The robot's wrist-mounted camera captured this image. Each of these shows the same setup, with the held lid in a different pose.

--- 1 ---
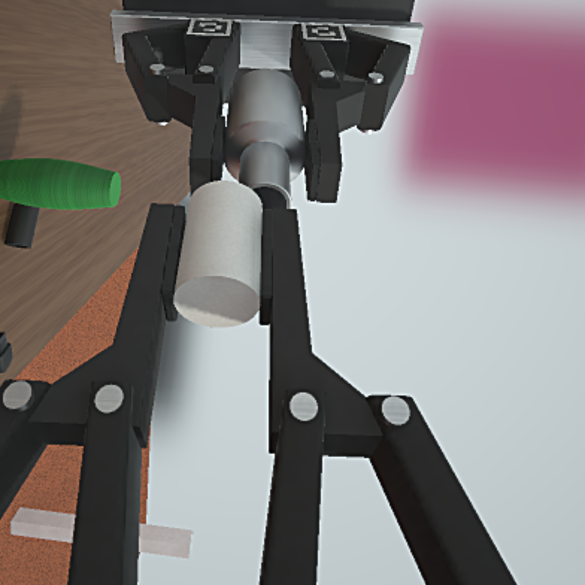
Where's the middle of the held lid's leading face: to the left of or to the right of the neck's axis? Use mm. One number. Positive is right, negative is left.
-9.1
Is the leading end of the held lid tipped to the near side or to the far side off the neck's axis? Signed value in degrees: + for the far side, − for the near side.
-6
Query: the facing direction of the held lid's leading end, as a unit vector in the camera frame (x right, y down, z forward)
[0.03, -0.66, 0.75]

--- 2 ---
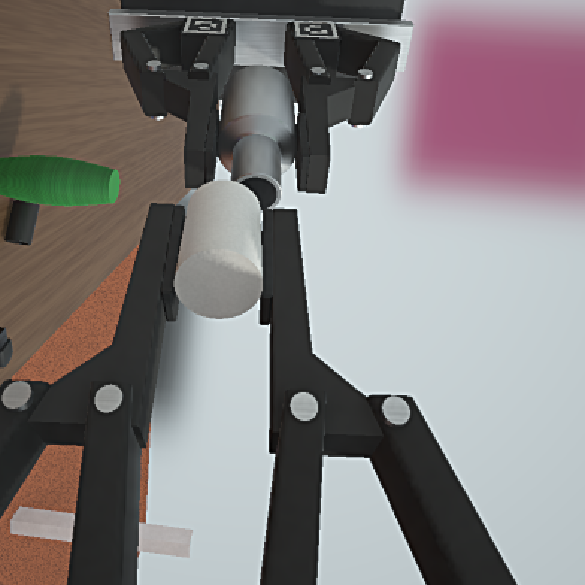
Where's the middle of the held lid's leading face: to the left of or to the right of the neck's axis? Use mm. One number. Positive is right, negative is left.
-7.4
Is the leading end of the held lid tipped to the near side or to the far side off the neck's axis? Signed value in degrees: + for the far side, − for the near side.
7
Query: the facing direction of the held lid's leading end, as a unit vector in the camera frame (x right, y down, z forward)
[0.00, -0.47, 0.88]

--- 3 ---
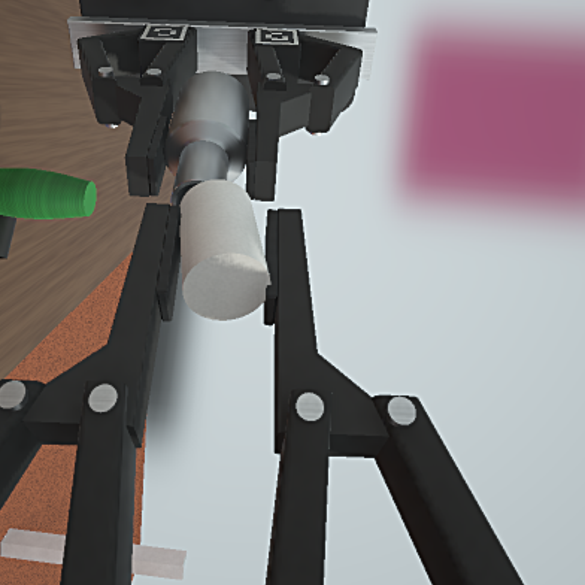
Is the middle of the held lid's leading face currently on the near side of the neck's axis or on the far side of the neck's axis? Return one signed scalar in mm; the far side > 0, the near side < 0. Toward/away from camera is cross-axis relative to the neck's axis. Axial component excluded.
0.0
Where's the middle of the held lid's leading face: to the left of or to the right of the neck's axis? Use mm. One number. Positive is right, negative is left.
4.5
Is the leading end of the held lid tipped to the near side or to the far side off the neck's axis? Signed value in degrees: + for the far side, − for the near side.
5
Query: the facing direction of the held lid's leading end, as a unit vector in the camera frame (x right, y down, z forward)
[-0.13, -0.51, 0.85]

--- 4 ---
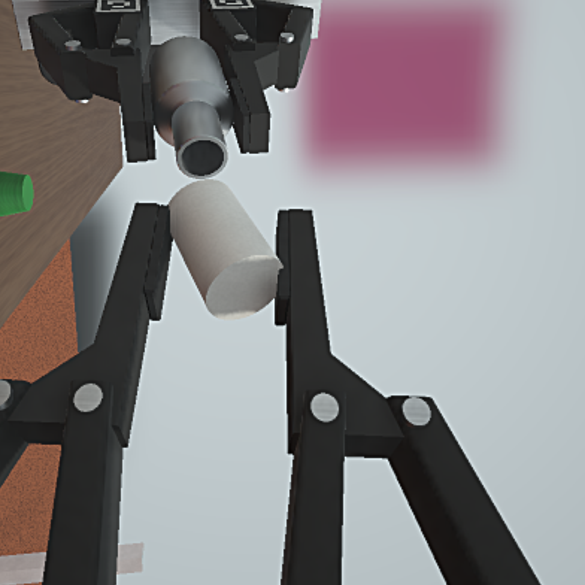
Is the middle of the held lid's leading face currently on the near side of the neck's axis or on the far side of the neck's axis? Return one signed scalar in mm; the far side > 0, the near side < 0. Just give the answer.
6.0
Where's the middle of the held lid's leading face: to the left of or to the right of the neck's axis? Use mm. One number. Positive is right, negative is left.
-2.9
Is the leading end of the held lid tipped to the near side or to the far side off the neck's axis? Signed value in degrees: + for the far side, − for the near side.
-2
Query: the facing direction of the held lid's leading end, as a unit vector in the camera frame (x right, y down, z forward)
[-0.41, -0.54, 0.74]

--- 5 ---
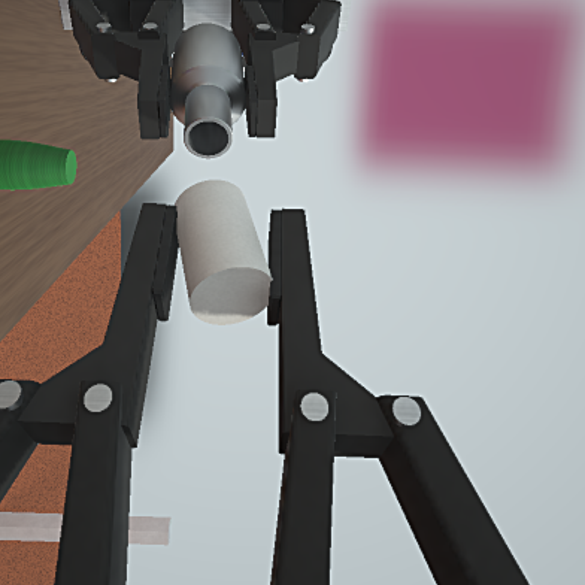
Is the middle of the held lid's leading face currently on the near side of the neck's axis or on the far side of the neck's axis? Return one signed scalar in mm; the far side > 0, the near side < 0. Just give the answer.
5.3
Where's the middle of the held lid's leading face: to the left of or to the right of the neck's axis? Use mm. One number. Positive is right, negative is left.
0.2
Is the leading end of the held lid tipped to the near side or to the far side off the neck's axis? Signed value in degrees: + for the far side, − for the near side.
-2
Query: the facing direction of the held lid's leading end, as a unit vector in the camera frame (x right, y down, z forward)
[-0.22, -0.61, 0.76]

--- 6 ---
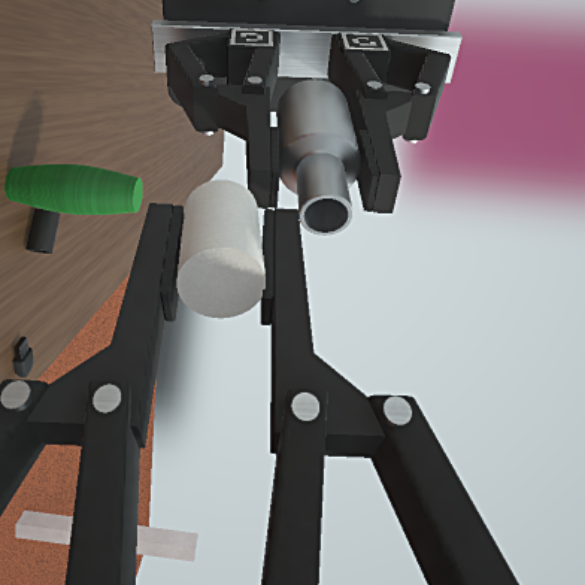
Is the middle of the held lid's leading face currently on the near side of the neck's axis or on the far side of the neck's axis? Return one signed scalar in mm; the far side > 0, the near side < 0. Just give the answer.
-3.3
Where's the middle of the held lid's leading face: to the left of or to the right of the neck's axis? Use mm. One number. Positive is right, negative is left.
-25.1
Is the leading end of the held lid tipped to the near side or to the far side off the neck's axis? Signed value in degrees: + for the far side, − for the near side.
8
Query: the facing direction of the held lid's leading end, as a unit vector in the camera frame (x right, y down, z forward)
[-0.05, -0.46, 0.89]

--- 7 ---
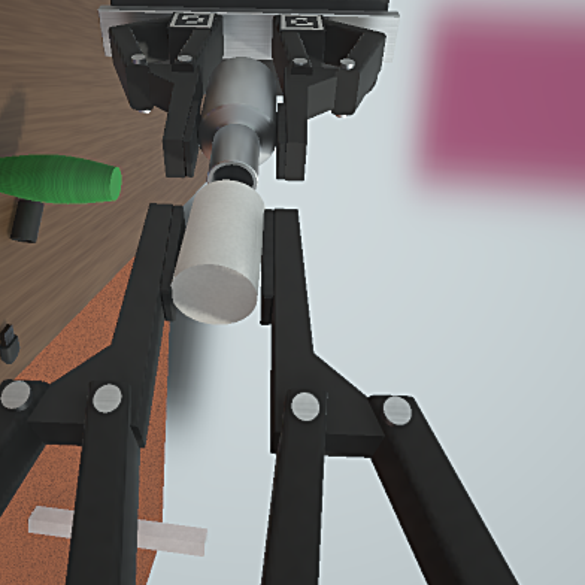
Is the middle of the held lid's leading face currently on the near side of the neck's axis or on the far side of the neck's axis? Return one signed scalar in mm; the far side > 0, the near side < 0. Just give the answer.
0.0
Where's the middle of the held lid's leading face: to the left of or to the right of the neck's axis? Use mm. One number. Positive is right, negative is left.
-0.1
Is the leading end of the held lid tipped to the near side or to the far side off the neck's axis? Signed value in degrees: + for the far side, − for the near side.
0
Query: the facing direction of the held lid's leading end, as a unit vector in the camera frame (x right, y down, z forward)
[0.08, -0.58, 0.81]

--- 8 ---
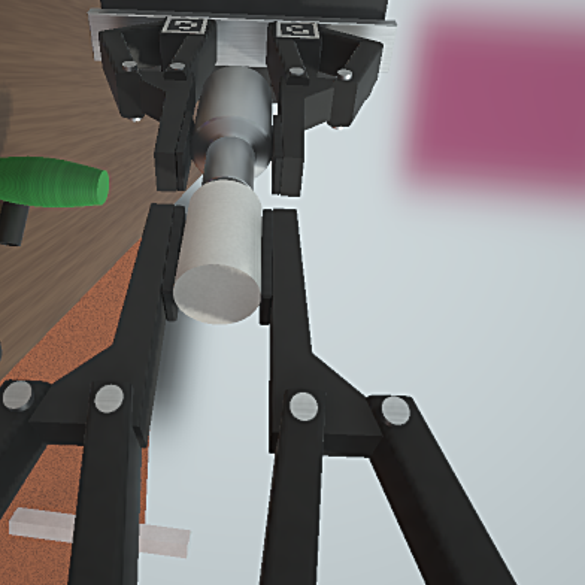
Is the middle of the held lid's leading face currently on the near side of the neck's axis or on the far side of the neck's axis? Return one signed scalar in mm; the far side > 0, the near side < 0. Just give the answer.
0.0
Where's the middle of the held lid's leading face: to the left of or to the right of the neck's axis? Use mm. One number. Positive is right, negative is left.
0.0
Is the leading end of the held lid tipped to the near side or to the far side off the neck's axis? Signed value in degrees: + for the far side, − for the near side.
0
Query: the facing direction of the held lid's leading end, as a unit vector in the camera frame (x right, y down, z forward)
[0.02, -0.58, 0.81]
